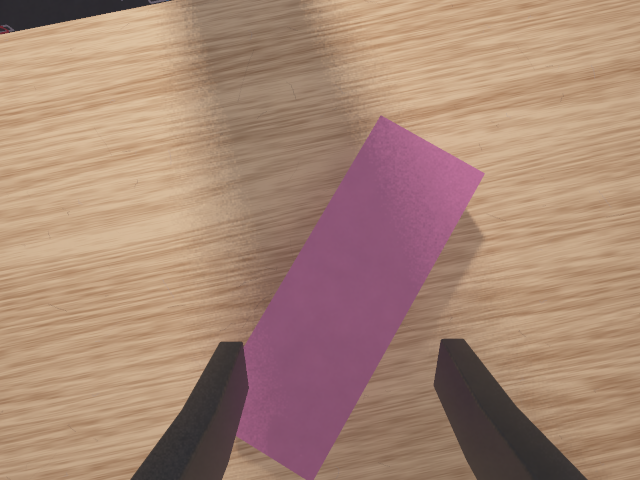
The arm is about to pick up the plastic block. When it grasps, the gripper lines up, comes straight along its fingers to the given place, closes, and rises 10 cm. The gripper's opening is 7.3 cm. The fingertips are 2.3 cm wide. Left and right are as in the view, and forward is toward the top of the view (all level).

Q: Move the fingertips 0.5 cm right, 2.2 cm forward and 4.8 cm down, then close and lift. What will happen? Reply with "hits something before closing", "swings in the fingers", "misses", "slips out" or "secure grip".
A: hits something before closing
